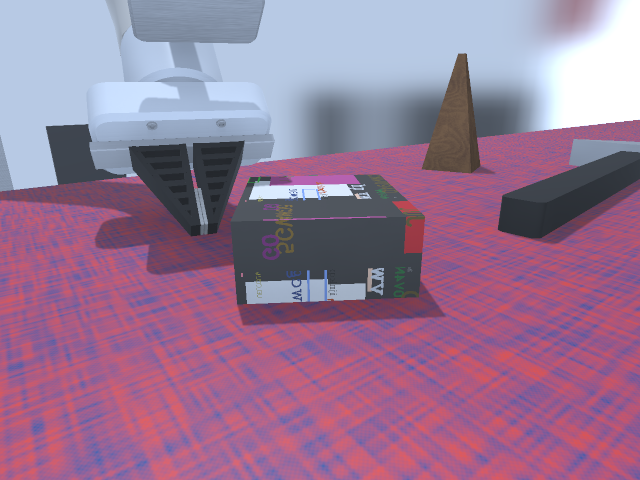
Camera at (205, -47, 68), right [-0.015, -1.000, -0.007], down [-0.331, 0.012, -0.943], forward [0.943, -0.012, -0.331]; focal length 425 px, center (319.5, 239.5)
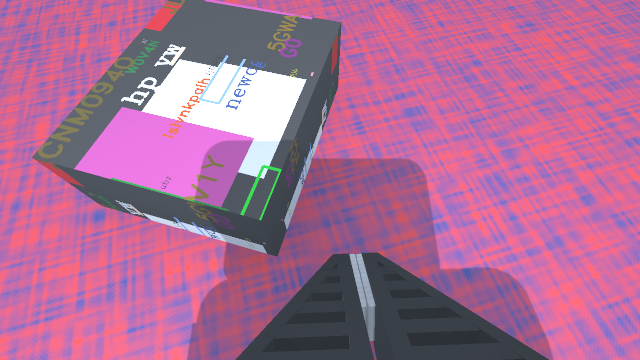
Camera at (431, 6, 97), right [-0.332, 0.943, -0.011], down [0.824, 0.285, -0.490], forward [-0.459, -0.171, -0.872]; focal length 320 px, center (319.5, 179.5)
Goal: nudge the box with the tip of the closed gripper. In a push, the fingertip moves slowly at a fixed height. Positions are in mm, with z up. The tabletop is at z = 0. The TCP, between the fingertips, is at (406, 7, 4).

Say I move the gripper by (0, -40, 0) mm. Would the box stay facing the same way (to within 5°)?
No

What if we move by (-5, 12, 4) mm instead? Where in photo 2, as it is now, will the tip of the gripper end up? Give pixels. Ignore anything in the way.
(404, 263)

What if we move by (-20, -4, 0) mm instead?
(361, 205)

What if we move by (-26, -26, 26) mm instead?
(296, 121)
